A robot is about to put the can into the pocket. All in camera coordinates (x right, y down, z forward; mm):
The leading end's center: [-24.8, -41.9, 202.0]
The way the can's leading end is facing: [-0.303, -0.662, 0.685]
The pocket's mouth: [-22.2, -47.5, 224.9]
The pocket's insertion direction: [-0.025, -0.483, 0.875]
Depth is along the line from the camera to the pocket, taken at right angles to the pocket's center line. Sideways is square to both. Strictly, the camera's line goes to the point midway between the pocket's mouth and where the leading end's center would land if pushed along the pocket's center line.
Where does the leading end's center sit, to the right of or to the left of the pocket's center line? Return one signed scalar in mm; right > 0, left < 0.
-4.7
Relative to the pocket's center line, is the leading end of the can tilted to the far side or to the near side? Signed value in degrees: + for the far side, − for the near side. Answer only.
-10
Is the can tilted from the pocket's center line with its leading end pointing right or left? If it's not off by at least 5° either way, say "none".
left
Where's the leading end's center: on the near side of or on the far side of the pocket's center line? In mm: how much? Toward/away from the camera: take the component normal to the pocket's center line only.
5.1 mm to the near side
